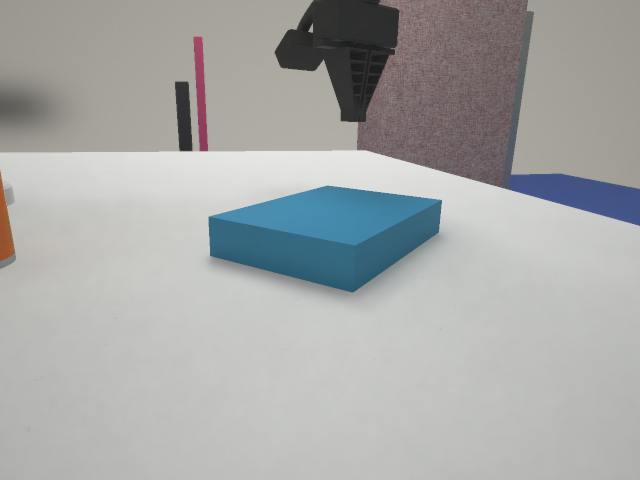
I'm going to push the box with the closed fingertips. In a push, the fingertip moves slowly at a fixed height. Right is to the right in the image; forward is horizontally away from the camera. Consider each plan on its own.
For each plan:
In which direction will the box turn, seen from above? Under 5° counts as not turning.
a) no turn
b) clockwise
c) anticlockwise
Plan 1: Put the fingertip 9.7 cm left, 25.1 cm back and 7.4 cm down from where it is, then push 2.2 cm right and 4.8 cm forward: b
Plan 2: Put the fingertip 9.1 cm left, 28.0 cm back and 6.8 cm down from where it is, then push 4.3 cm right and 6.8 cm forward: a
